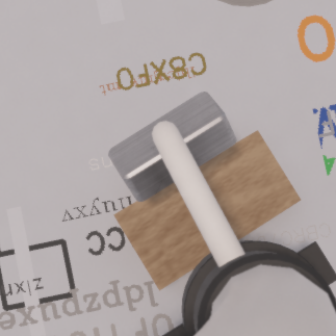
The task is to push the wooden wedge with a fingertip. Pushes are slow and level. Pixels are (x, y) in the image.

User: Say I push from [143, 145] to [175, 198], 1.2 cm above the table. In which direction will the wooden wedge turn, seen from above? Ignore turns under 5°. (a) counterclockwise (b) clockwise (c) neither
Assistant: c
